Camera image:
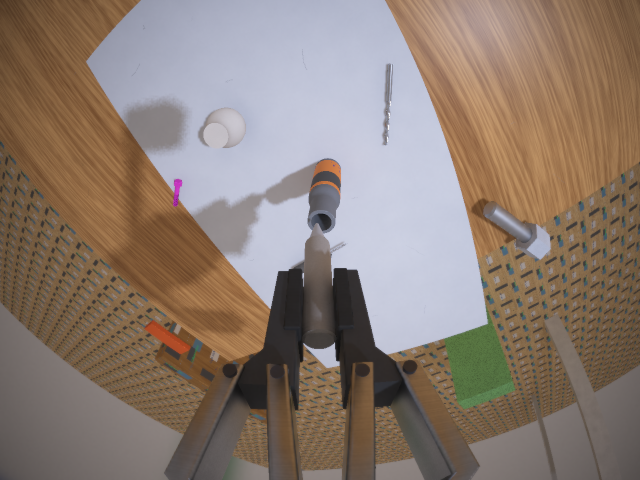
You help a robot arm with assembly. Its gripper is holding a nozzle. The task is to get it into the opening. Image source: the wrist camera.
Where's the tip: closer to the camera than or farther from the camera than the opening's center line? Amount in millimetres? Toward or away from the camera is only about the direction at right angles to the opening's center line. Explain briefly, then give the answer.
Tip at [316, 224], opening at [321, 222]
Gap along the axis ≈ 9.9 mm
Pushed straight in, it lands at [318, 215]
Its miss has a component of 6.0 px closer to the camera
Scale that way ≈ 1.38 px/mm
Offset = 6.0 / 1.38 = 4.3 mm
Final answer: 4.3 mm closer
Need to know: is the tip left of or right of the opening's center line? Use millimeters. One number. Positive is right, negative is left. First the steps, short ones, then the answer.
Tip at [316, 224], opening at [321, 222]
Gap along the axis ≈ 9.9 mm
Pushed straight in, it lands at [318, 215]
Its miss has a component of 3.9 px left
Scale that way ≈ 1.63 px/mm
Offset = 3.9 / 1.63 = 2.4 mm
Final answer: -2.4
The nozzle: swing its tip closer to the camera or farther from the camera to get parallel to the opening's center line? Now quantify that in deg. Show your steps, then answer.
If it were straight, the nozzle would be seen about 33° from end-on
It's seen about 33° from end-on
Its back end leans 33 - 33 = 0°
Final answer: 0 degrees
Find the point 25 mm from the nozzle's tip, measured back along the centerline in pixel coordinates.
[317, 251]
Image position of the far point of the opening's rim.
[320, 230]
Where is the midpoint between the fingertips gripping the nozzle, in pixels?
[318, 288]
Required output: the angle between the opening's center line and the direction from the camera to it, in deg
33
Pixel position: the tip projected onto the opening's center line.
[320, 231]
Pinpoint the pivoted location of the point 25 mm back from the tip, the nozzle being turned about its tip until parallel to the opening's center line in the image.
[312, 251]
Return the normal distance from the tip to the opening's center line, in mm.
5.0
